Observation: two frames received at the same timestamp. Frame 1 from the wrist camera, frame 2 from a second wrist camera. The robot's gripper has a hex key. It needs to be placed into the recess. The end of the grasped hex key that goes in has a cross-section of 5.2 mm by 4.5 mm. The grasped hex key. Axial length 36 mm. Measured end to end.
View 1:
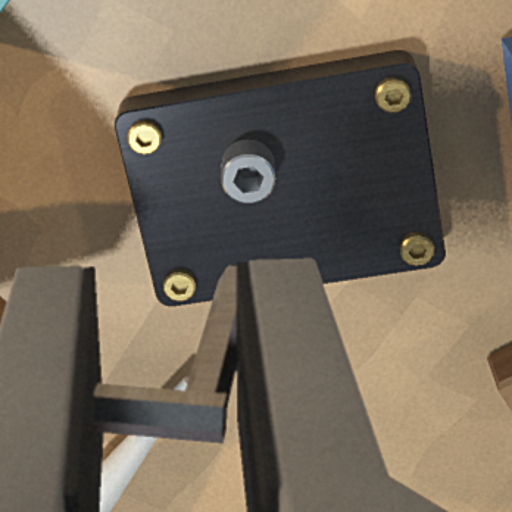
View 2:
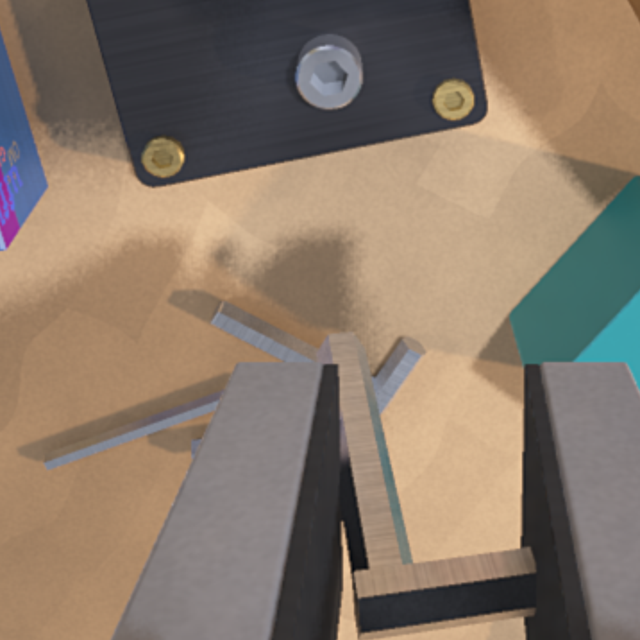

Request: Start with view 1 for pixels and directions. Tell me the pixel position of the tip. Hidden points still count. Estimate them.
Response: [237, 280]

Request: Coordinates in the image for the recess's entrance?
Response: [248, 179]

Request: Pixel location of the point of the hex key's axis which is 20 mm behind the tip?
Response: [218, 353]

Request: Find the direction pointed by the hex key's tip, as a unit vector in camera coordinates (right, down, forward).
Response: [0.18, -0.27, 0.95]

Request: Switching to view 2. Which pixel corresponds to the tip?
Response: [340, 349]

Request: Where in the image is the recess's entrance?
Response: [329, 78]

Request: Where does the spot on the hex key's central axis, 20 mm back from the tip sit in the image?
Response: [365, 480]

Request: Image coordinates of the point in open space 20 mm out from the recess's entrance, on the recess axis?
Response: [327, 122]

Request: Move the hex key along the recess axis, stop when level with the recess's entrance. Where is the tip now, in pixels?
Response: [342, 154]

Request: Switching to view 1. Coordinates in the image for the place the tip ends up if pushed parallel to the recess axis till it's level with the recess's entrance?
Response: [238, 118]

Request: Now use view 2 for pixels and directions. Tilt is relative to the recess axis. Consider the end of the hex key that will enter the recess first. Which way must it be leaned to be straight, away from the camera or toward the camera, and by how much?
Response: Away from the camera, 4°

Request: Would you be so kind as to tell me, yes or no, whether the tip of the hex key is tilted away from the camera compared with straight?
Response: No

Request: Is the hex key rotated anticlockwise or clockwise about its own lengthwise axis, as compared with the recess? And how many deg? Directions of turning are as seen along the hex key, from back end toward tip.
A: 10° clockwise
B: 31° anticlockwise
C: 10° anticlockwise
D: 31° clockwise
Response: A

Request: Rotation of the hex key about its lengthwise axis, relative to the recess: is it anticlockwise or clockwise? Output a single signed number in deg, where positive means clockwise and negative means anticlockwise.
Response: 10

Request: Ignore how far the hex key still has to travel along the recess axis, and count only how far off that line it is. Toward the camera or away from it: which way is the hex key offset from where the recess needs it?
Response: Away

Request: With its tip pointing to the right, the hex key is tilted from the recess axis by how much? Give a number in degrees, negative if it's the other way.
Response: -7

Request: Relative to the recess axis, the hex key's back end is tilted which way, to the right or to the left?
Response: right

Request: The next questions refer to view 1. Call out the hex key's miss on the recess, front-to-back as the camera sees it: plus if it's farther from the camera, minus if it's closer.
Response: -12.5 mm

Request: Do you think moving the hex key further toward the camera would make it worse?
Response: Yes

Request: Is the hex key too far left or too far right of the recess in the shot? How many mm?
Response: Left, 1.7 mm
